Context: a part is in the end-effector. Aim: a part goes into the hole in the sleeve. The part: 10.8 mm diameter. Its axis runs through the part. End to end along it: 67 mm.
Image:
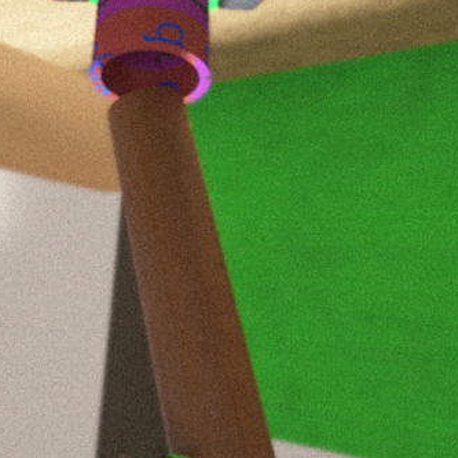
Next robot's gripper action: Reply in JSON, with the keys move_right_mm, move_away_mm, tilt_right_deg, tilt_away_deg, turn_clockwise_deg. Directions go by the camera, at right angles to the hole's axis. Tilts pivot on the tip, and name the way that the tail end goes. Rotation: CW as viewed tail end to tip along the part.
{"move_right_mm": 0.4, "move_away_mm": -4.3, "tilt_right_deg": -13, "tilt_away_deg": 3, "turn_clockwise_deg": 0}
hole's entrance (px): [150, 78]
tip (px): [146, 110]
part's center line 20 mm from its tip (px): [176, 245]
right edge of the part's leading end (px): [184, 104]
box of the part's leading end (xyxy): [107, 87, 184, 131]
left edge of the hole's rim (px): [100, 76]
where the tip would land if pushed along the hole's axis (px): [146, 95]
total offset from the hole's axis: 4.3 mm
